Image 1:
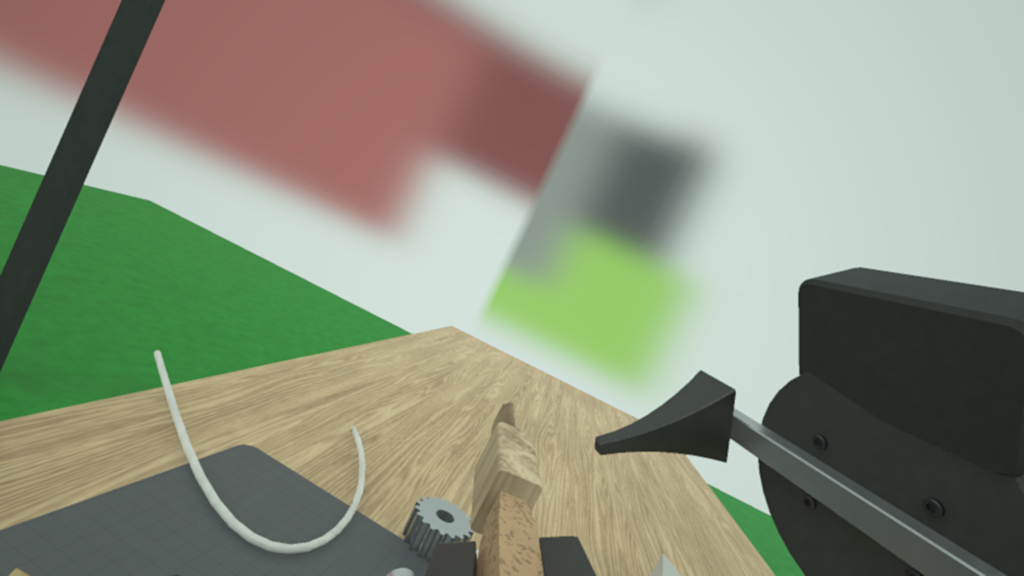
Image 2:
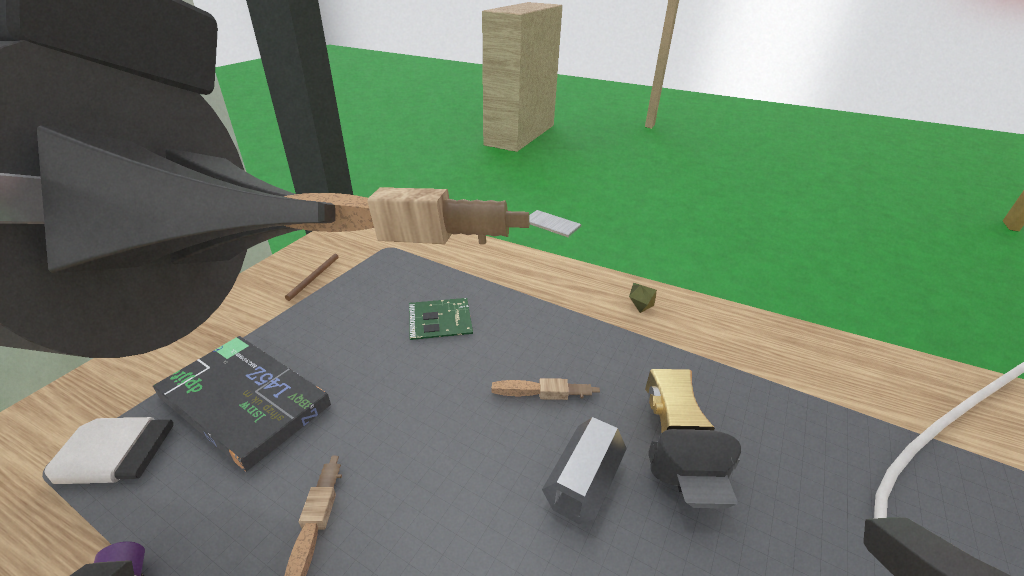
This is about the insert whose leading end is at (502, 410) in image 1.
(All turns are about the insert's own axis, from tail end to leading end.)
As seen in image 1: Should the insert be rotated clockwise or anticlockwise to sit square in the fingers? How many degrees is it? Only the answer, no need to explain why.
28 deg anticlockwise

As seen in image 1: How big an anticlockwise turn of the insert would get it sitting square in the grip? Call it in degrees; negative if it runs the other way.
28

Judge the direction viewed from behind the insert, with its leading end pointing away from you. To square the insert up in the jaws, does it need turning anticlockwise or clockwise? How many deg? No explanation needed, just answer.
28 deg anticlockwise

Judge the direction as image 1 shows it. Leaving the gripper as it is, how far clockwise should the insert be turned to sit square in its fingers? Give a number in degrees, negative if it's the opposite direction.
-28
